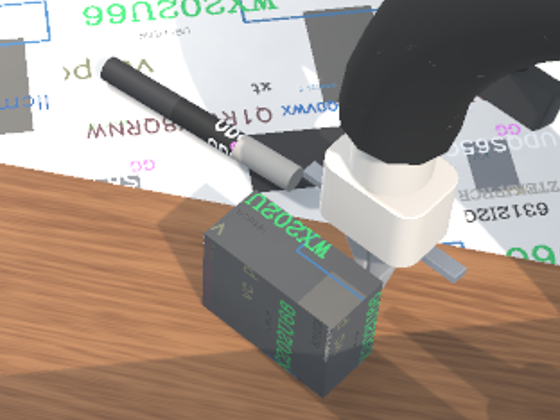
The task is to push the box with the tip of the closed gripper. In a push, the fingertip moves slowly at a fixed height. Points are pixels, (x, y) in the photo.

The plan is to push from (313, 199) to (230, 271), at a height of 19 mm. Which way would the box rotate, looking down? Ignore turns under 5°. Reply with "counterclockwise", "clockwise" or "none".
counterclockwise
